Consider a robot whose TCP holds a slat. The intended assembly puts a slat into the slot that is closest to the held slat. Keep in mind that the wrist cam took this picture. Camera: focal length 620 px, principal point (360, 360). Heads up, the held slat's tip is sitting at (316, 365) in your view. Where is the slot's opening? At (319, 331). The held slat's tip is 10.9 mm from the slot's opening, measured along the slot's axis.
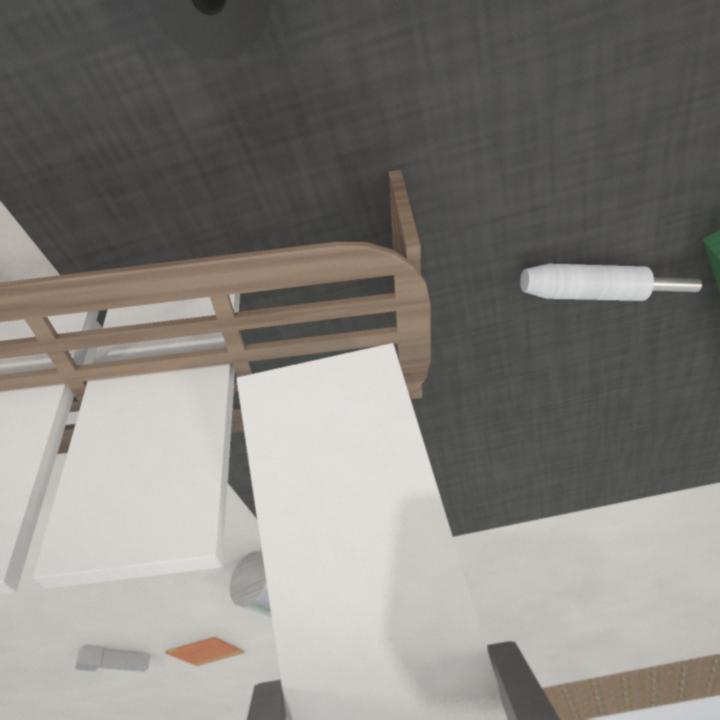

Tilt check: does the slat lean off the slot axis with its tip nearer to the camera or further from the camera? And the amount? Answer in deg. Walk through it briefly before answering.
If it were straight, the slat would be seen about 47° from end-on
It's seen about 59° from end-on
Its rear end leans 59 - 47 = 12° further from the camera, so its tip points nearer to the camera
Answer: 12° nearer

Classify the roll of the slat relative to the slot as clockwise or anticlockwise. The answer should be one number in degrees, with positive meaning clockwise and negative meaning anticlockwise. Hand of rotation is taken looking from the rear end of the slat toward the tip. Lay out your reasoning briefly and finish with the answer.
Across its tip, its midline runs from (239, 382) to (392, 348)
Matched to the slot, that would run from (239, 382) to (392, 348)
So it's rolled about 0°
Answer: 0

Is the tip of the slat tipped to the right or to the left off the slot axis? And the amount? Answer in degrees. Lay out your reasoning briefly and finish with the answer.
Tip at (316, 365)
50 mm back along its center line: (368, 593)
If it were straight, that would be at (328, 581)
The difference has a component of 39.7 px to the right
At about 5.65 px/mm, that's 39.7 / 5.65 = 7.0 mm
Its rear end leans asin(7.0 / 50) = 8° that way, so its tip points to the left
Answer: 8° left

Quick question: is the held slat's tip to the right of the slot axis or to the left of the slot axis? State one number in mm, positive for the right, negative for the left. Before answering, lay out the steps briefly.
Tip at (316, 365), slot at (319, 331)
Gap along the axis ≈ 10.9 mm
Pushed straight in, it lands at (314, 331)
Its miss has a component of 4.4 px to the left
Scale that way ≈ 4.23 px/mm
Offset = 4.4 / 4.23 = 1.0 mm
Answer: -1.0

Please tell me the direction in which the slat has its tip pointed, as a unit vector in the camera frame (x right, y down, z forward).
[-0.23, -0.83, 0.50]
